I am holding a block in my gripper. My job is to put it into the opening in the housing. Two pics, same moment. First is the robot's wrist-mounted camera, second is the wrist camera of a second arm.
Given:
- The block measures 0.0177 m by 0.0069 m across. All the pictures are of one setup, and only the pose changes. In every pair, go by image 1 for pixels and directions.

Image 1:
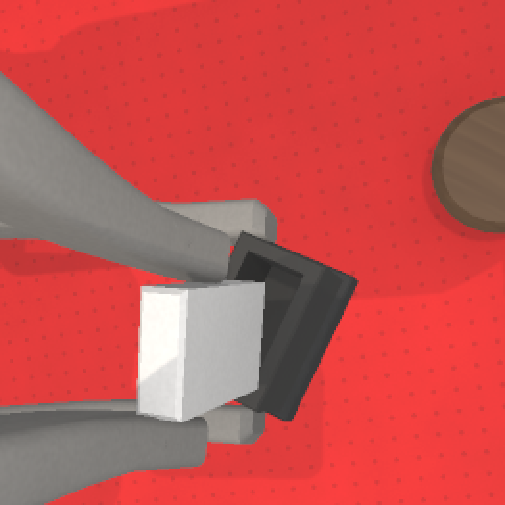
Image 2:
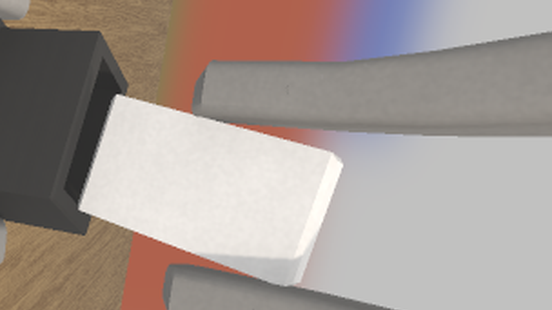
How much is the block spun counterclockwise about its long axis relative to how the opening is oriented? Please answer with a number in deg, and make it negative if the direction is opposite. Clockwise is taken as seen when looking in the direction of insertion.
19

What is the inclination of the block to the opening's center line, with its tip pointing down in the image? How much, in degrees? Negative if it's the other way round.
-11

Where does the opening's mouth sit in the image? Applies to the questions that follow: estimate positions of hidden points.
(248,320)

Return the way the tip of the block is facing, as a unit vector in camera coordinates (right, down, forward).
[0.44, -0.15, 0.88]

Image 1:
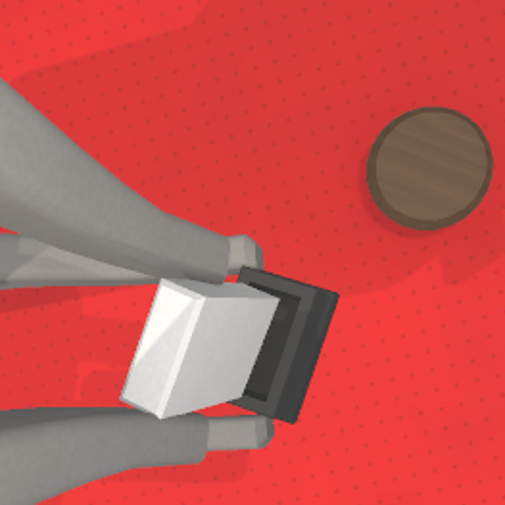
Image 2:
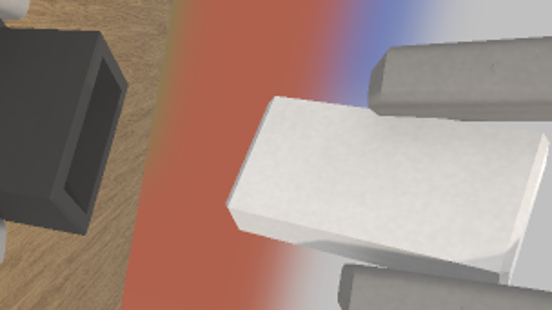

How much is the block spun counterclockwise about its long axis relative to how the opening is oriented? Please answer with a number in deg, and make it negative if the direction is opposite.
-5

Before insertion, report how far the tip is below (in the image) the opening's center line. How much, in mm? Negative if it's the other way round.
1

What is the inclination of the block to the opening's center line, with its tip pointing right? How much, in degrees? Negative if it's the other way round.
9

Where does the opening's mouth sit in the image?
(257,341)

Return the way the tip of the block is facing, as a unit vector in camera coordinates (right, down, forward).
[0.44, -0.10, 0.89]

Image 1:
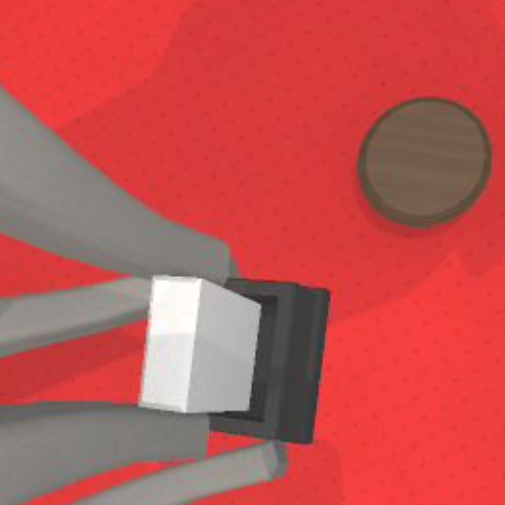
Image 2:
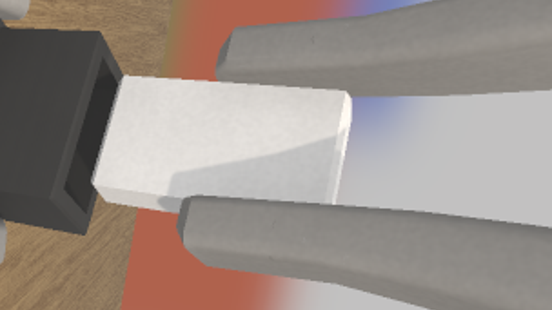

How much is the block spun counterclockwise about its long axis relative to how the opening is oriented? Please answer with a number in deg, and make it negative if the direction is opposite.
0

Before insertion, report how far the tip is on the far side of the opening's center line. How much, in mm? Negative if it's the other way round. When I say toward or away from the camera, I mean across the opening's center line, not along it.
0

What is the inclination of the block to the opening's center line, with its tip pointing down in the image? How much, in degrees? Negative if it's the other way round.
0

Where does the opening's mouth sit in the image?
(240,356)

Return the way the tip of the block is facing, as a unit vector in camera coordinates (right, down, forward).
[0.37, 0.01, 0.93]
